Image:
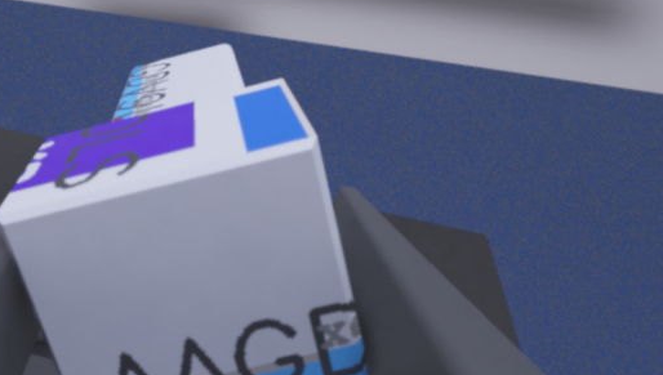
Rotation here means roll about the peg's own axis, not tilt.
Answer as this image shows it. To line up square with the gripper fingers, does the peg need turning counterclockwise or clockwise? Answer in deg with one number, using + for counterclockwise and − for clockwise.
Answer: -15

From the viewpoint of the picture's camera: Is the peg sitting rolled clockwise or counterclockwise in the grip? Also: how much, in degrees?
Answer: 15° counterclockwise

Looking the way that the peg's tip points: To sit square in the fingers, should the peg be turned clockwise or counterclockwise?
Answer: Clockwise

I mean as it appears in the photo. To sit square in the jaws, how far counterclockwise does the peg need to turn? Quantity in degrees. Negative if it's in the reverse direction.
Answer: -15
